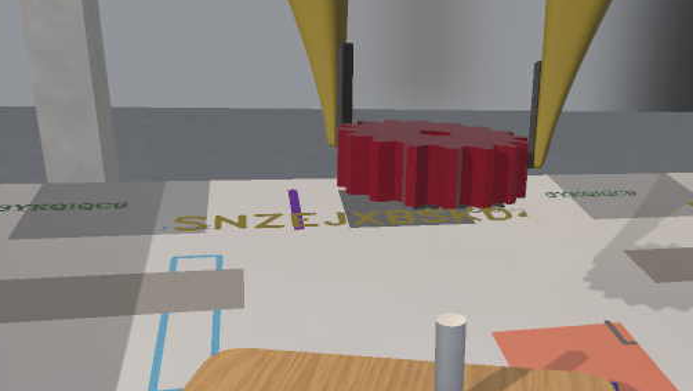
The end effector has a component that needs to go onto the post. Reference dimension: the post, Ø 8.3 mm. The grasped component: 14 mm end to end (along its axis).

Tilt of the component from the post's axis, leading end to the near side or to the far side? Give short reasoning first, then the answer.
If it were straight, the component would be seen about 72° from end-on
It's seen about 79° from end-on
Its tail end leans 79 - 72 = 7° to the far side, so its leading end points to the near side
Final answer: Near side
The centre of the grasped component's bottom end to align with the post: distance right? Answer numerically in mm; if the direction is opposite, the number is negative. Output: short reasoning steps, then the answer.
Leading end at (433, 188), post at (451, 319)
Gap along the axis ≈ 36.5 mm
Pushed straight on, it lands at (429, 314)
Its miss has a component of 21.5 px left
Scale that way ≈ 3.67 px/mm
Offset = 21.5 / 3.67 = 5.9 mm
Final answer: 5.9
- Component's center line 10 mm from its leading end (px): (434, 149)
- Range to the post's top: 24.1 cm
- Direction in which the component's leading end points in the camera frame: [-0.09, 0.95, 0.29]
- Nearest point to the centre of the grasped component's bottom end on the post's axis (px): (455, 192)
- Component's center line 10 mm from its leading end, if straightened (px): (433, 150)
